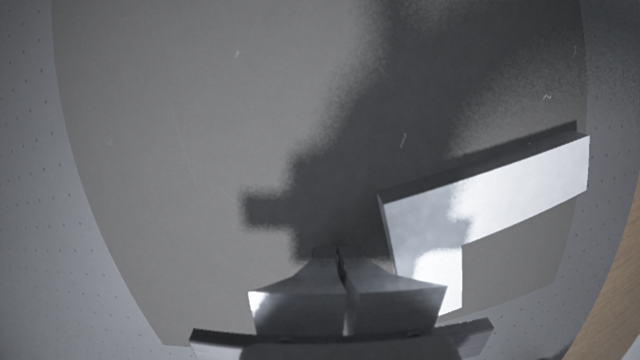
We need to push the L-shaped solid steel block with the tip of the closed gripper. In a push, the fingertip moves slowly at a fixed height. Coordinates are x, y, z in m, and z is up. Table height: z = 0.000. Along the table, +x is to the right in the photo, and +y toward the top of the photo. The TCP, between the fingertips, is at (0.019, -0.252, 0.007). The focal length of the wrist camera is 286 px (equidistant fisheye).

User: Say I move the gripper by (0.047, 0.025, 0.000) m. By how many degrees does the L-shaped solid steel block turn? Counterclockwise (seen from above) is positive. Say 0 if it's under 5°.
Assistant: -17

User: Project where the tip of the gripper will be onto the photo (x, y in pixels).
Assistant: (449, 207)

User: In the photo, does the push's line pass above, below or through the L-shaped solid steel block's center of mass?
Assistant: Above it
